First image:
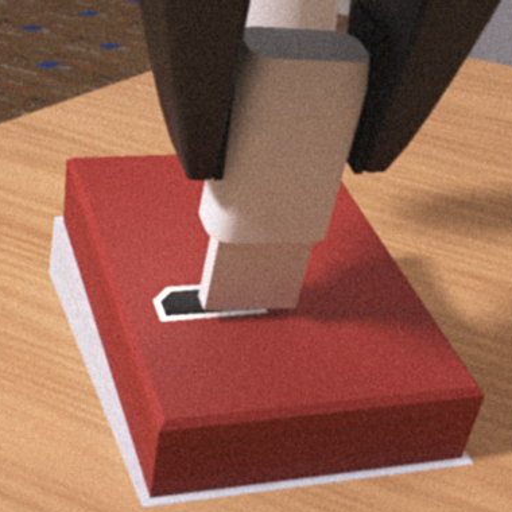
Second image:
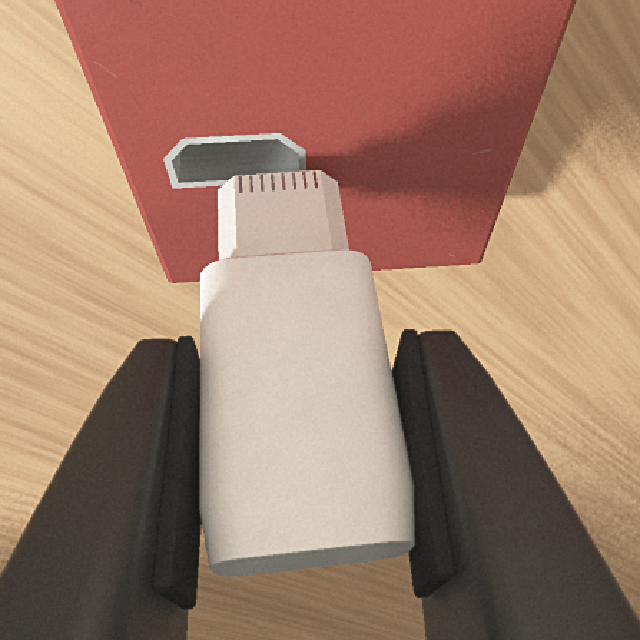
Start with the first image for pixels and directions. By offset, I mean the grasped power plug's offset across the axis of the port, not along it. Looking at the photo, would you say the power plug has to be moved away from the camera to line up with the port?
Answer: Yes
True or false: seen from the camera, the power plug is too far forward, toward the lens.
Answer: True
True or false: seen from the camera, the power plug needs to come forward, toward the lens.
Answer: False
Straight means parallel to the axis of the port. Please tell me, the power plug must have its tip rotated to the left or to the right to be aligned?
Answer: To the right.
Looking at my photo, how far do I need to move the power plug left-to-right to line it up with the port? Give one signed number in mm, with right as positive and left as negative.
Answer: -7.3 mm
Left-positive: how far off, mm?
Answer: -7.3 mm
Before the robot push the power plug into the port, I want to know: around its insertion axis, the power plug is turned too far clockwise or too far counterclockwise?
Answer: Too far clockwise
